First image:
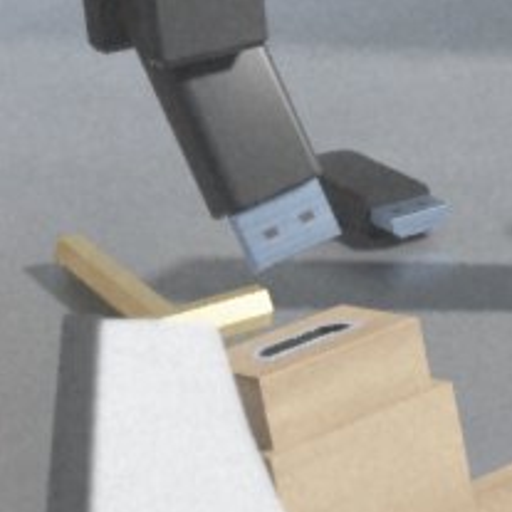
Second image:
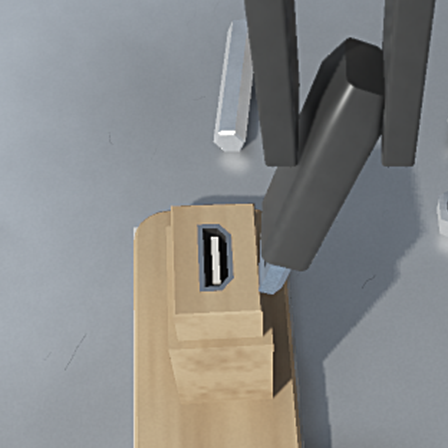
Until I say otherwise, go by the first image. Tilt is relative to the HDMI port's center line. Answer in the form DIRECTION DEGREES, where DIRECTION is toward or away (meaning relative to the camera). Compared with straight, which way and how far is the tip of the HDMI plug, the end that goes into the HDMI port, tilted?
toward 12

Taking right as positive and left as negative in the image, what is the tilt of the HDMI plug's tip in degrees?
13°

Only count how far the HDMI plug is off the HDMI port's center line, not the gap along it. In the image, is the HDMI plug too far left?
No

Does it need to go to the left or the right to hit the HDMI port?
left

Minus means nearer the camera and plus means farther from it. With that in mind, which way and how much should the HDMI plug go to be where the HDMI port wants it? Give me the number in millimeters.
-13.6 mm
